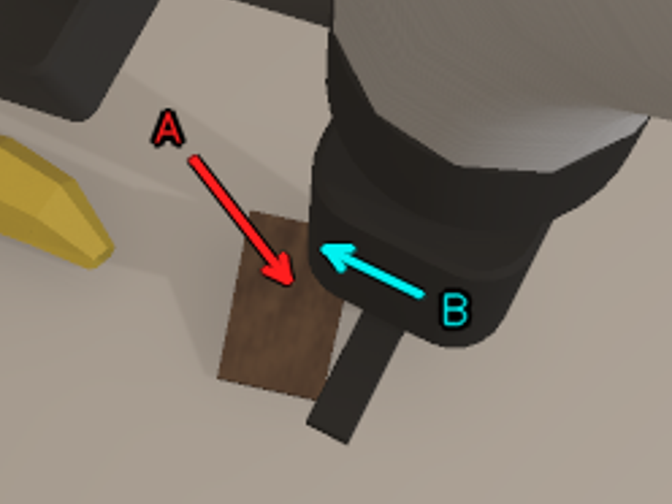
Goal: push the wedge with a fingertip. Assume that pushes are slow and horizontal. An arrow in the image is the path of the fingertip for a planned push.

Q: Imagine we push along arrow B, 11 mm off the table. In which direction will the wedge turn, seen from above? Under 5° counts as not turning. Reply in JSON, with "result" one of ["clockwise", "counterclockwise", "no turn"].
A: {"result": "counterclockwise"}
